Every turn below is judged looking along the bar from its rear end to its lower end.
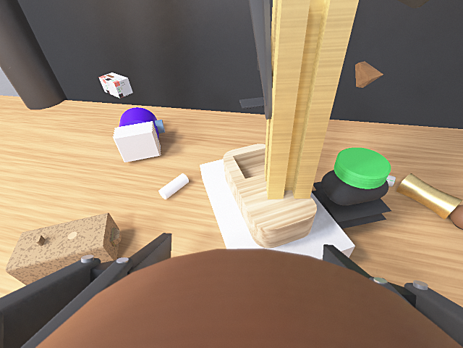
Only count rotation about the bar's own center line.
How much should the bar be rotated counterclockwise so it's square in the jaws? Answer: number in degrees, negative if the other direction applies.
5.3
